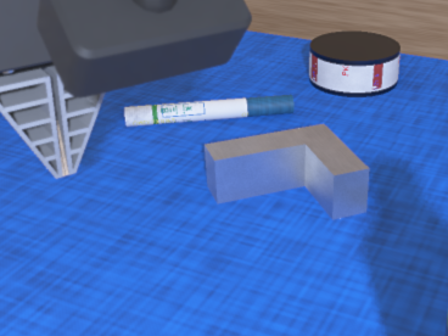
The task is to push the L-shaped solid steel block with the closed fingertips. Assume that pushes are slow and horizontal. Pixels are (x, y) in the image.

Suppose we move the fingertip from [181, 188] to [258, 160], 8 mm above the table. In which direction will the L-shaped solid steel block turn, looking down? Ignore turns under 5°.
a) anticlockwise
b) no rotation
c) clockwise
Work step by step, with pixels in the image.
In the image, it goes mostly right.
The center of mass is at [293, 167]. Projected to the push's height, it's at [293, 178].
The push's line passes above the center of mass.
Pushing right, above the center of mass, turns it clockwise.
Answer: c
